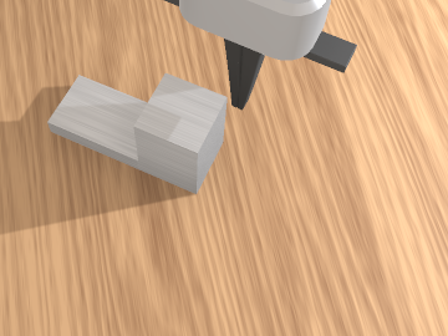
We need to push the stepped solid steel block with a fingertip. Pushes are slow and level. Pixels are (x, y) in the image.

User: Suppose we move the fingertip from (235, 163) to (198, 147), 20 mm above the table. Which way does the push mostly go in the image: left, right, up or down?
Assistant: left

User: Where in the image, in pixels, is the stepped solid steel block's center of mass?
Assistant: (160, 131)

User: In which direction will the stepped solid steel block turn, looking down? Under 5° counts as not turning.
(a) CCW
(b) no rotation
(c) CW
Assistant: b
